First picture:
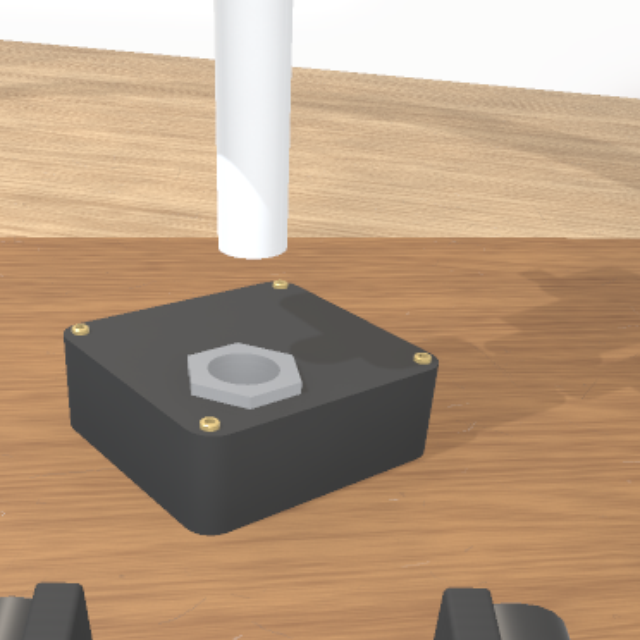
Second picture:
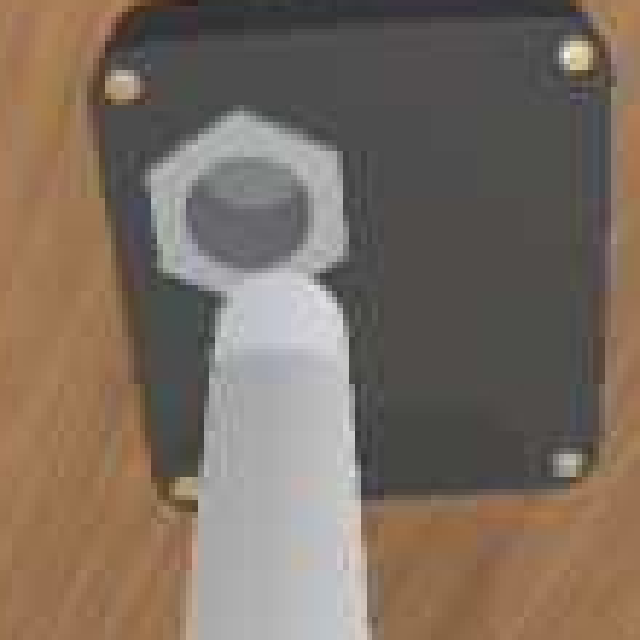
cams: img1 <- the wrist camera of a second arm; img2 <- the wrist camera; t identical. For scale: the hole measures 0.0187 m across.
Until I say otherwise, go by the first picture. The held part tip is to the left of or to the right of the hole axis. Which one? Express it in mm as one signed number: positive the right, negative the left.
1
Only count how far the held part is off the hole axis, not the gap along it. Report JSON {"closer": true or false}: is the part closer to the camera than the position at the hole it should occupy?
{"closer": false}
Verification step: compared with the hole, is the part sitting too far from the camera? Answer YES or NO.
YES
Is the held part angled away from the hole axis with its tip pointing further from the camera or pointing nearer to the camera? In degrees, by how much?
further, 1°
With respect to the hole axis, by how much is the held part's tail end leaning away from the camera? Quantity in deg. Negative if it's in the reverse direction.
-1
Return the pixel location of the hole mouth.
(243, 368)
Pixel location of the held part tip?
(252, 246)
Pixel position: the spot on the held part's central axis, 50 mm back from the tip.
(253, 16)
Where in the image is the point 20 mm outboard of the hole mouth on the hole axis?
(246, 293)
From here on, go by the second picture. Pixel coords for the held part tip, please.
(281, 332)
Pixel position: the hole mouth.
(248, 214)
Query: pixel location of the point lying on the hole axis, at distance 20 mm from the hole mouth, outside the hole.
(244, 271)
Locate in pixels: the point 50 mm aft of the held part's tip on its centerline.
(277, 545)
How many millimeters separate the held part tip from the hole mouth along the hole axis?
30 mm
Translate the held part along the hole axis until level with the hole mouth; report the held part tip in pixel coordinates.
(283, 240)
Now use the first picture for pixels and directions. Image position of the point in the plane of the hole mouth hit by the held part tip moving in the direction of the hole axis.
(248, 357)
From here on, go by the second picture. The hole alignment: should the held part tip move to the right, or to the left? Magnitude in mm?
left, 5 mm
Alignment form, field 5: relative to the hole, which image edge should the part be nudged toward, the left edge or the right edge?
Left edge
